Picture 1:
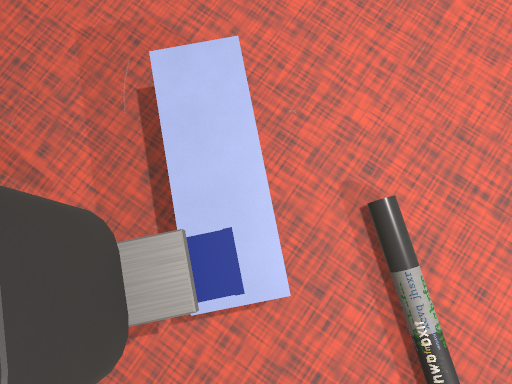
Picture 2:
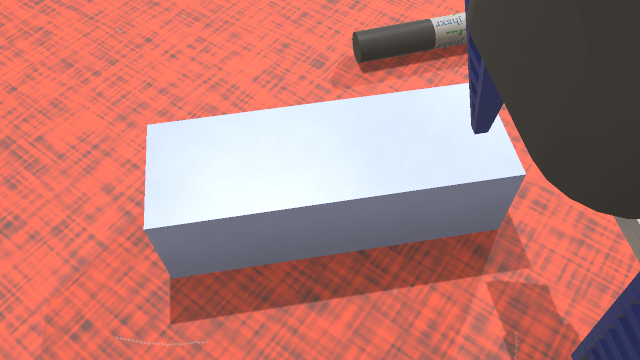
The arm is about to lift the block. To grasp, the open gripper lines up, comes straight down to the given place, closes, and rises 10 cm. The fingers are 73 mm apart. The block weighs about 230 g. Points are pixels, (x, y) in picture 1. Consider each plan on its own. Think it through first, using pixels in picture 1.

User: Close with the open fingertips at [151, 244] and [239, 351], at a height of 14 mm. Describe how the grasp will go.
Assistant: Way in: clear.
The fingers overlap it by 26 mm from their tips.
They meet a corner or a slope.
That's too steep for friction to hold.
Answer: It slips out as the fingers close.

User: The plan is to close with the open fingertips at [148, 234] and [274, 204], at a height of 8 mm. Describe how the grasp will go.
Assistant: Way in: clear.
The fingers overlap it by 32 mm from their tips.
Width at the pads: 48 mm
Once gripped, the pads press on it about 5° from head-on.
Weight: about 230 g
Center of mass: [219, 175], 21 mm horizontally from the middle of where it's gripped
The pads can hold that.
Answer: It's held firmly, and lifts cleanly.

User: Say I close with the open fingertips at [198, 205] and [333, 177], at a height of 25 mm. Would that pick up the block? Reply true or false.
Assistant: Way in: a finger hits the block at [193, 196].
Answer: false

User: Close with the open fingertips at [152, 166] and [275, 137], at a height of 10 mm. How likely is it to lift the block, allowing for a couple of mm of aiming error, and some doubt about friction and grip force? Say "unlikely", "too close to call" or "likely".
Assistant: Way in: clear.
The fingers overlap it by 29 mm from their tips.
Width at the pads: 47 mm
Once gripped, the pads press on it head-on.
Weight: about 230 g
Center of mass: [219, 175], 17 mm horizontally from the middle of where it's gripped
The pads can hold that.
Answer: likely

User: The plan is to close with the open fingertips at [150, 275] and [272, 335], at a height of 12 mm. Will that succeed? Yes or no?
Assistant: Way in: clear.
The fingers overlap it by 27 mm from their tips.
They meet a corner or a slope.
That's too steep for friction to hold.
Answer: No

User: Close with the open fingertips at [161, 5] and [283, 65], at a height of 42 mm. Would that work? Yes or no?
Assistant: Way in: clear.
Between the pads: nothing. They close 2 mm short of it.
Answer: No

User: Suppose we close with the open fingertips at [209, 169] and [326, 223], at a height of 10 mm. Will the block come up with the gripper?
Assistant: Way in: a finger hits the block at [204, 152].
Answer: No
